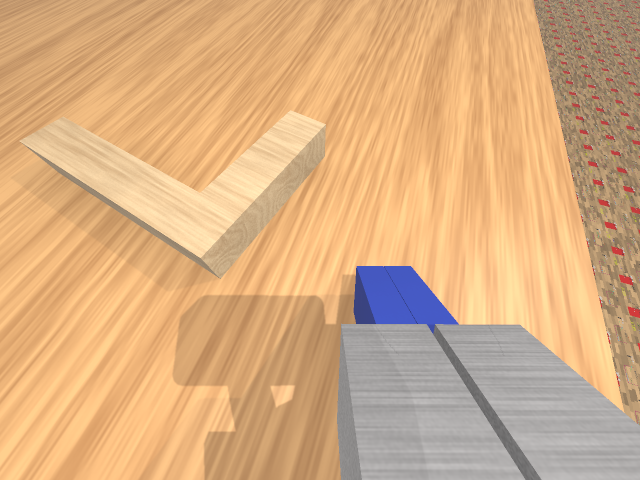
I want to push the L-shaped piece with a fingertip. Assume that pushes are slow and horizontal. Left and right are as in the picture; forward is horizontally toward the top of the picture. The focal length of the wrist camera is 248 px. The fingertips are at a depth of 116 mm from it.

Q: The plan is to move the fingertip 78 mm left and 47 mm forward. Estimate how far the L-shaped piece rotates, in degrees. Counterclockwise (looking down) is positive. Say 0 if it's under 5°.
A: 0

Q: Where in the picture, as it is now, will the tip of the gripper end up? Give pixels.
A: (231, 206)

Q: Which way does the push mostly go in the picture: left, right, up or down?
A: left

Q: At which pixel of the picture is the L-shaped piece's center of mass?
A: (186, 183)
